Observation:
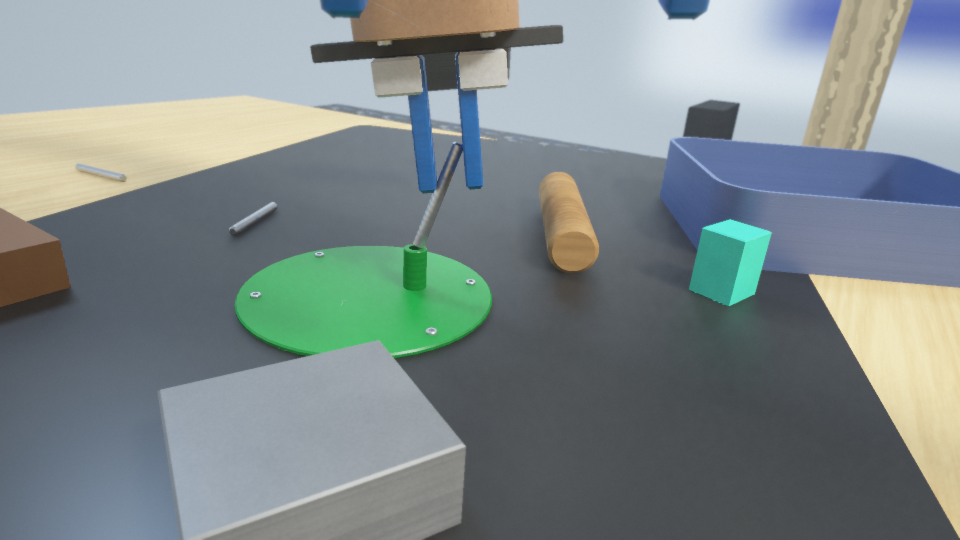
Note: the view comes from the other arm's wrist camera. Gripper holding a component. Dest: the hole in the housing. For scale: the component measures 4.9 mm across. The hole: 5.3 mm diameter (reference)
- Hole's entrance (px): (415, 247)
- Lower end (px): (417, 246)
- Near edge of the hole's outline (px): (415, 250)
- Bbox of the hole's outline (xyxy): [408, 245, 421, 250]
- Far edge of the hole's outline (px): (415, 245)
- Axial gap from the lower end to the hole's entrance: 0.7 mm
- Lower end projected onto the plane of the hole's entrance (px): (417, 248)
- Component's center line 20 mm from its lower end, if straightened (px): (418, 200)
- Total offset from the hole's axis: 1.2 mm
